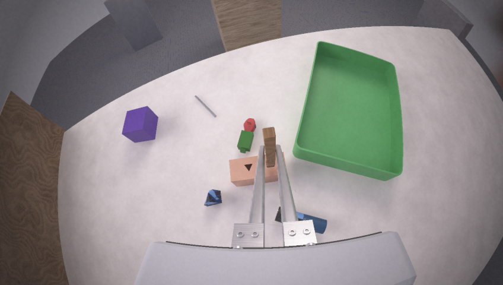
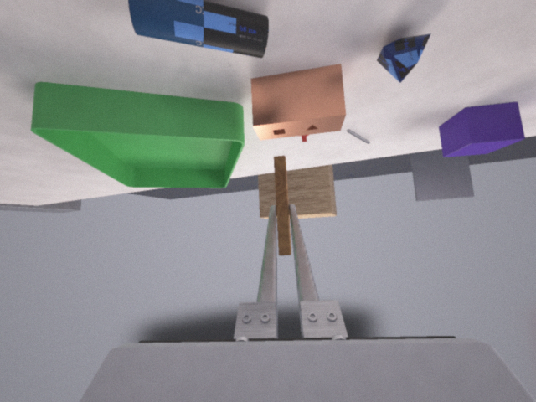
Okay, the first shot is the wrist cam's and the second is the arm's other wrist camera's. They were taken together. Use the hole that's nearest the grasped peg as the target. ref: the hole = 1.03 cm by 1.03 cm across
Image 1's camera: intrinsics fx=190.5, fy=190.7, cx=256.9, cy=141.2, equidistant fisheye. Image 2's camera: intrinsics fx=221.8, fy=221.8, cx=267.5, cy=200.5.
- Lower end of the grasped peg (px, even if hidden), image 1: [270, 162]
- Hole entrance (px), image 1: [270, 163]
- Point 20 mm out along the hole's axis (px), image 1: [269, 158]
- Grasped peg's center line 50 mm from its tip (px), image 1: [269, 146]
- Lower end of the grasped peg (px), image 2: [279, 157]
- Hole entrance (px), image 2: [279, 132]
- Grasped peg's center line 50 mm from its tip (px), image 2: [283, 217]
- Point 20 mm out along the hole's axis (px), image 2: [280, 154]
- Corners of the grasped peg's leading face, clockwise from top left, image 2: [274, 156], [284, 155], [285, 158], [275, 159]
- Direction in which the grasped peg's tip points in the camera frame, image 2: [-0.05, -0.99, 0.12]
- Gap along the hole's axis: 25 mm
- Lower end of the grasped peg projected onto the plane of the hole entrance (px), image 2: [278, 129]
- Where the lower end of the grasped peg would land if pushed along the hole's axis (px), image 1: [270, 167]
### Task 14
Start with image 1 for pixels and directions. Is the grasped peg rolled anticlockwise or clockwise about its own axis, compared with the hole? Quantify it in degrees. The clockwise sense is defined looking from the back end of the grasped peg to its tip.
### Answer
Unclear from this view: probably between 4 degrees clockwise and 29 degrees anticlockwise. A closer look or another angle would help.
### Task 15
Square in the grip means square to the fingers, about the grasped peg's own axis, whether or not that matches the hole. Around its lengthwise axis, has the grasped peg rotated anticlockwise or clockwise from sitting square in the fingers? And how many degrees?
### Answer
Hard to tell from this view: somewhere between 19 degrees clockwise and 14 degrees anticlockwise. A closer look or another angle would help.
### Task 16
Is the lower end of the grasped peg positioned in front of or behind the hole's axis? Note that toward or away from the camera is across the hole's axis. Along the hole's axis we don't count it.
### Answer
In front
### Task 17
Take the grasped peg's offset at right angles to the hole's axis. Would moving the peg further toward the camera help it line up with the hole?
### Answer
No
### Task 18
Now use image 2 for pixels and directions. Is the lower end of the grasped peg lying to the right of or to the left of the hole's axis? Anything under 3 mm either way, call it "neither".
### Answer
neither
